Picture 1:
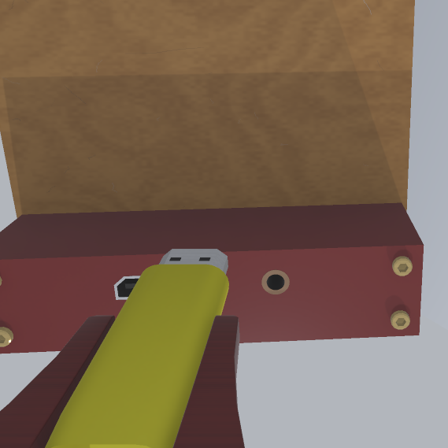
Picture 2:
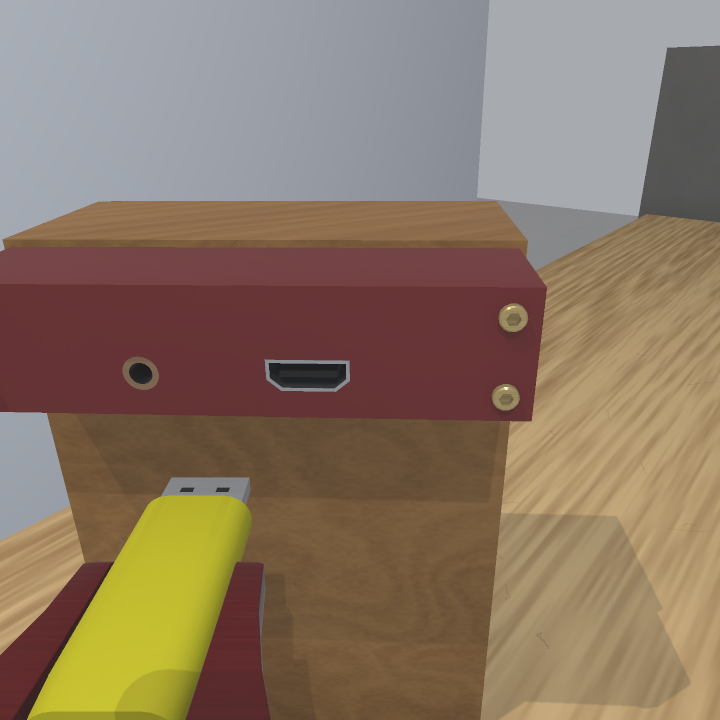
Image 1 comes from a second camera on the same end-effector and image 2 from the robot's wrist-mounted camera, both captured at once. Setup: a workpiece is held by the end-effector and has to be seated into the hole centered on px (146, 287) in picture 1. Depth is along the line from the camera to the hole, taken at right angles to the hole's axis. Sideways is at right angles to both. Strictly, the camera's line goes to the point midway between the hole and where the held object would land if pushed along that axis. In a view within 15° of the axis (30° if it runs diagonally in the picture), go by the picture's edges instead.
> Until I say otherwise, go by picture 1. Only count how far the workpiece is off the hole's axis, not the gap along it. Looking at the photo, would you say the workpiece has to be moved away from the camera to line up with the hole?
Yes
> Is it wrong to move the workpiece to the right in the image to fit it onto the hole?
Yes
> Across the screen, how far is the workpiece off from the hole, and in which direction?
7 mm to the right
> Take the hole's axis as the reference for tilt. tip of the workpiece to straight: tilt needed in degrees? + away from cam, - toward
+5.0°
